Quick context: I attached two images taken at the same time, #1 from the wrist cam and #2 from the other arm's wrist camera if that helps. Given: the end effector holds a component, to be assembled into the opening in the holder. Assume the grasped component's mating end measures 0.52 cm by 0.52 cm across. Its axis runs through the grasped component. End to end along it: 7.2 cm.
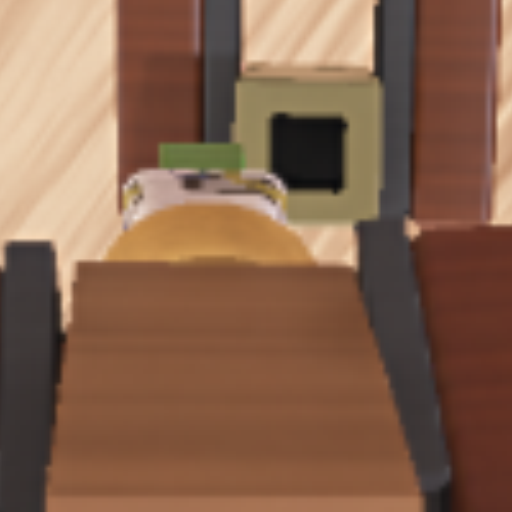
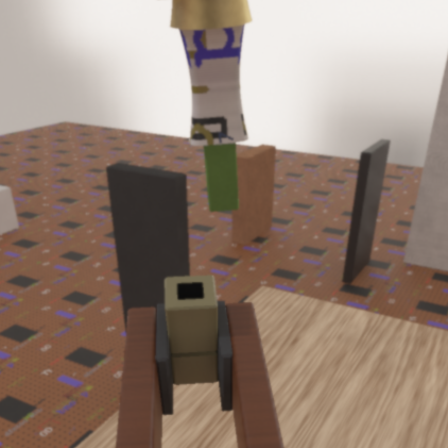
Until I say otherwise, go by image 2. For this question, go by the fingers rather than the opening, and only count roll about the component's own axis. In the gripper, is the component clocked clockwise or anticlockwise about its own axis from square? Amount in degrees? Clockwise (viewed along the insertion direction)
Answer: 5° clockwise
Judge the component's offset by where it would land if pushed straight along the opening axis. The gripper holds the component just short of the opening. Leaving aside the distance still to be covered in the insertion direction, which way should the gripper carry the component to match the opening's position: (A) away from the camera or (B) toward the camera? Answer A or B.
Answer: B
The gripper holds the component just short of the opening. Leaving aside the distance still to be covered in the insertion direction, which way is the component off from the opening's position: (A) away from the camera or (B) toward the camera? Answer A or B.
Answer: A
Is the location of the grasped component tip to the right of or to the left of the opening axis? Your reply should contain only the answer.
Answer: right
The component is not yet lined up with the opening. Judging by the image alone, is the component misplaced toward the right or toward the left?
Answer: Toward the right
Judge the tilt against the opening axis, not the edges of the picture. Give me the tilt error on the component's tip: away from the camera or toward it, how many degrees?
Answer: Toward the camera, 7°
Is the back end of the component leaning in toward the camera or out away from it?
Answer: away
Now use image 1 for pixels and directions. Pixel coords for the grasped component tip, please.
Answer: (201, 183)
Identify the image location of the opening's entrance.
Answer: (307, 153)
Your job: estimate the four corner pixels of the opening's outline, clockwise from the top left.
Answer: (269, 113), (347, 115), (345, 193), (268, 191)
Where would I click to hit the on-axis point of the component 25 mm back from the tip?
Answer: (209, 283)
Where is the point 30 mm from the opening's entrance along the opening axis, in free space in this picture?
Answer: (309, 195)
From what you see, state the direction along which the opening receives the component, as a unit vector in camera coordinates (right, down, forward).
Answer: [-0.06, -0.24, 0.97]
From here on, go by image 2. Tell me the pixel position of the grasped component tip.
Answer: (223, 205)
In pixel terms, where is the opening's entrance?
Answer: (190, 290)
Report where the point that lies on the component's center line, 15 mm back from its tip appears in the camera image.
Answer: (217, 113)
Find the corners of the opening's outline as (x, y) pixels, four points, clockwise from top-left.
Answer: (176, 283), (203, 281), (204, 298), (177, 300)
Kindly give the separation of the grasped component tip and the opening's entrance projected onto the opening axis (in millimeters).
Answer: 18.4
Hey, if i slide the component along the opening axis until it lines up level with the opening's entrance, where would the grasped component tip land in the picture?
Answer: (223, 287)
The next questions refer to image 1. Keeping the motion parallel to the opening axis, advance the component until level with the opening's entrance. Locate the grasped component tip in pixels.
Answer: (211, 158)
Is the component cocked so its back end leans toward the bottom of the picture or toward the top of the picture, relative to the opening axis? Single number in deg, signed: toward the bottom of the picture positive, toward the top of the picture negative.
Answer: 7
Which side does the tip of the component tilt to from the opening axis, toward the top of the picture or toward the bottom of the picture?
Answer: up
